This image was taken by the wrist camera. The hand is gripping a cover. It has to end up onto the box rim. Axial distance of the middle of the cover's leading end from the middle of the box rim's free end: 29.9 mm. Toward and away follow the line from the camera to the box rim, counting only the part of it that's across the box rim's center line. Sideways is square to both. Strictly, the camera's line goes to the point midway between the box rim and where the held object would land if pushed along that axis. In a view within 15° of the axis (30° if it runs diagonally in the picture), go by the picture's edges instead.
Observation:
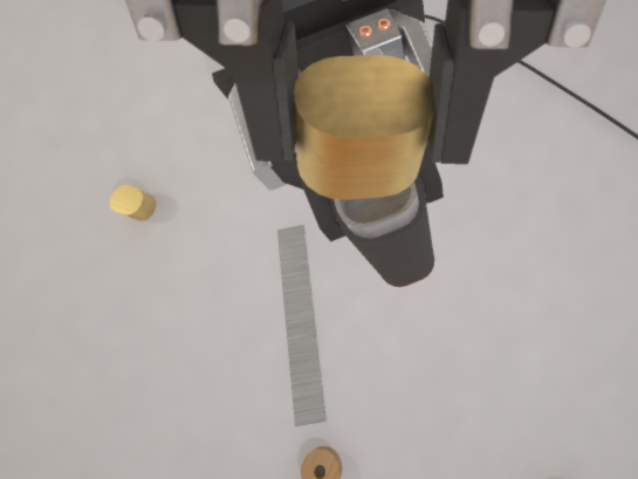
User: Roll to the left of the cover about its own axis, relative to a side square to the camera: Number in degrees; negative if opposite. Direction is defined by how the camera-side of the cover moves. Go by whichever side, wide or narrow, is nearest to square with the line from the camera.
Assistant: -12.4
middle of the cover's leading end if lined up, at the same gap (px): (358, 157)
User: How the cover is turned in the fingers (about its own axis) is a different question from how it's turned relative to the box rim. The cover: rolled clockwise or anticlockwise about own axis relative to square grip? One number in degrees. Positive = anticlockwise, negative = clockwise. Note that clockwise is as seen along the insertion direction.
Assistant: 8.3
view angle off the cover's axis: 37.1 deg
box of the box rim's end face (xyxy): [333, 159, 415, 227]
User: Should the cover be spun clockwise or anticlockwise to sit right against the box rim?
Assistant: anticlockwise
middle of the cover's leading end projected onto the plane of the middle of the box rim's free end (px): (374, 193)
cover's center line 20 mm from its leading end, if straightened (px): (343, 124)
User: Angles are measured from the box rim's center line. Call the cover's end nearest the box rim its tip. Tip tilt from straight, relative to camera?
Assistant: 10.2° toward the camera.
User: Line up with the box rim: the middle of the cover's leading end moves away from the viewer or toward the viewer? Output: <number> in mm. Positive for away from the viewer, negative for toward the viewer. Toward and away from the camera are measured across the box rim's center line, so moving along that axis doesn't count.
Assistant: 0
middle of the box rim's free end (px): (374, 192)
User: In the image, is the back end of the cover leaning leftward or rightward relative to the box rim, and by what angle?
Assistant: Rightward, 18.1°
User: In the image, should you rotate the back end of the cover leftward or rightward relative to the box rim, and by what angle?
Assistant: Leftward, 18.1°
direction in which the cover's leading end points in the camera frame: [-0.07, 0.65, 0.75]
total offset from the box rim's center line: 0 mm
